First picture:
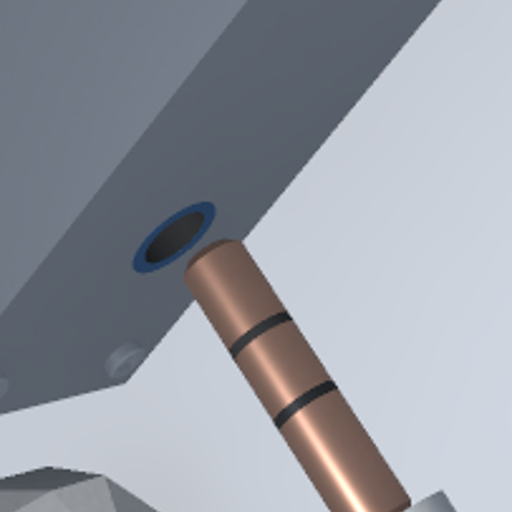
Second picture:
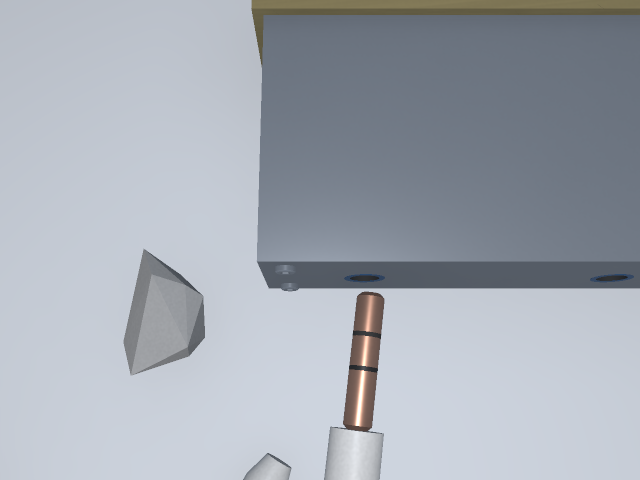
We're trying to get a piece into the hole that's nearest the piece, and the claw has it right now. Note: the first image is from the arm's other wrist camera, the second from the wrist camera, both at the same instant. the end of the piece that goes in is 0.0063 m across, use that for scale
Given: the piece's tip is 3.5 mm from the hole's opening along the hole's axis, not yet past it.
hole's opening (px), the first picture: [174, 237]
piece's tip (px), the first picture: [207, 253]
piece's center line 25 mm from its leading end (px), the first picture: [355, 482]
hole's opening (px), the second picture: [364, 278]
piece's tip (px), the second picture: [371, 293]
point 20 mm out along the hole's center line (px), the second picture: [366, 367]
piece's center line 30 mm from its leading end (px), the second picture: [356, 430]
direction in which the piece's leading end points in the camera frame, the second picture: [0.12, -0.96, 0.26]
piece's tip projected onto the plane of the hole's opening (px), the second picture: [370, 278]
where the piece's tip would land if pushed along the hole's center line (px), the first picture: [185, 226]
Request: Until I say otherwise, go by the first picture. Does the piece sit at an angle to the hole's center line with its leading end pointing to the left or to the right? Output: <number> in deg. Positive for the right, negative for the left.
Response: 6
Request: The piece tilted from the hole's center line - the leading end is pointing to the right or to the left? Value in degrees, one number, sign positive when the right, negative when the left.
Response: 6
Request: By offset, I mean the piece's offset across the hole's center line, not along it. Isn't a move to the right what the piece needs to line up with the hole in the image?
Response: No
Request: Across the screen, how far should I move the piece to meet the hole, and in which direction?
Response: 1 mm to the left
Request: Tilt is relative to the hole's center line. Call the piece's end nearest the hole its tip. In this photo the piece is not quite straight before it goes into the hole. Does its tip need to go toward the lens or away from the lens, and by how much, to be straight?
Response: Away from the lens, 4°
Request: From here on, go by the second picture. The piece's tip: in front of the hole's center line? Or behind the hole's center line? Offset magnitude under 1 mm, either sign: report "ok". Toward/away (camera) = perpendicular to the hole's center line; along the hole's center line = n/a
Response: ok
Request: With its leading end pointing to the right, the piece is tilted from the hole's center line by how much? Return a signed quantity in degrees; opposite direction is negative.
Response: 7
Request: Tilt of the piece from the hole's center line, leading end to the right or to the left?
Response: right
